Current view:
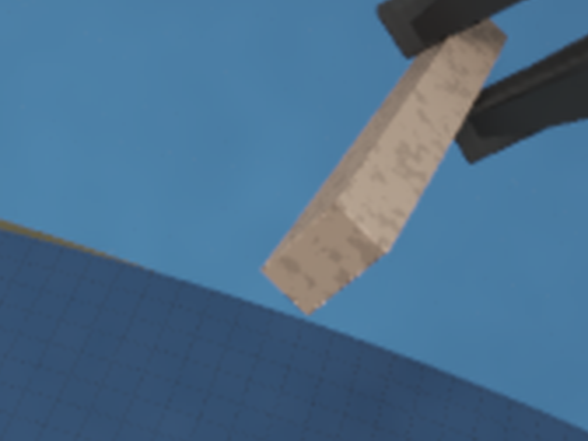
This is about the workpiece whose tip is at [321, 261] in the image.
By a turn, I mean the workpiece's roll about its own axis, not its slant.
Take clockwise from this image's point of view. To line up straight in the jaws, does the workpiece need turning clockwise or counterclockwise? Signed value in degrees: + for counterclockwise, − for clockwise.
-18

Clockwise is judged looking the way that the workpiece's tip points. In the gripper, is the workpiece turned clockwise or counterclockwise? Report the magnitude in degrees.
Clockwise, 18°
